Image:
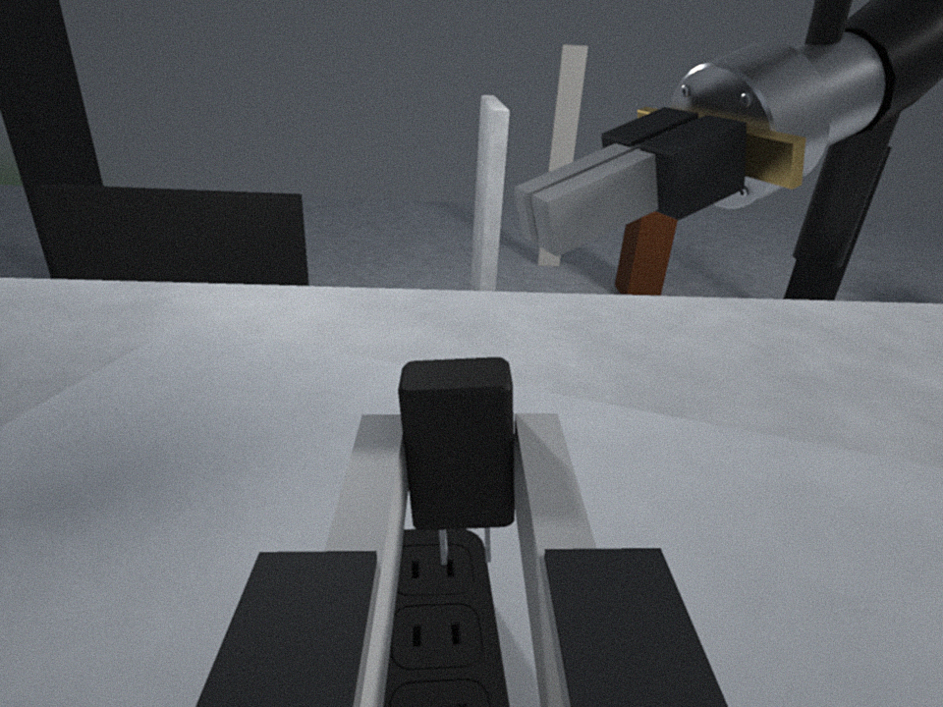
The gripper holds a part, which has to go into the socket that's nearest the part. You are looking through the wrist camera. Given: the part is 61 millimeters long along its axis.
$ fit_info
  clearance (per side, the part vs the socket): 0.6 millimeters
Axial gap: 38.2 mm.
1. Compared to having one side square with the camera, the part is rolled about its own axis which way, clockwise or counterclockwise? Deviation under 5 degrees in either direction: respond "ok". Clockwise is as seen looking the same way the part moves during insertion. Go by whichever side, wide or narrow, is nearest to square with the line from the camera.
ok

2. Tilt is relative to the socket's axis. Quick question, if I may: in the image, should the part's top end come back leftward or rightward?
It should come back 6° rightward.

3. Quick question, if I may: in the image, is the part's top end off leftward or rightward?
It is off 6° leftward.

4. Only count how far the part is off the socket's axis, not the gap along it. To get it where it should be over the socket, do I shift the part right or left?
left

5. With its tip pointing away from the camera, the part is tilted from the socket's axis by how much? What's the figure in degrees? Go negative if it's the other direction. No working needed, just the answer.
-2

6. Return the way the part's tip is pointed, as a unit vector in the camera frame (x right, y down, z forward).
[0.05, 0.90, 0.44]

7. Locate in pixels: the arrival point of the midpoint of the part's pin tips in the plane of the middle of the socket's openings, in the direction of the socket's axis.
(460, 641)

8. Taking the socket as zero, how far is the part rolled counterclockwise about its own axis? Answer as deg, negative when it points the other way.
-4

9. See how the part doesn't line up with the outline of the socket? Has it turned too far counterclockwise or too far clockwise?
clockwise

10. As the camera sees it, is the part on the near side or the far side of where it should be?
the near side

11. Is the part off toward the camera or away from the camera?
toward the camera

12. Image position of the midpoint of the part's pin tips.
(466, 556)

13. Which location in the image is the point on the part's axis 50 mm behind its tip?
(457, 409)

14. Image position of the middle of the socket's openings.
(436, 634)
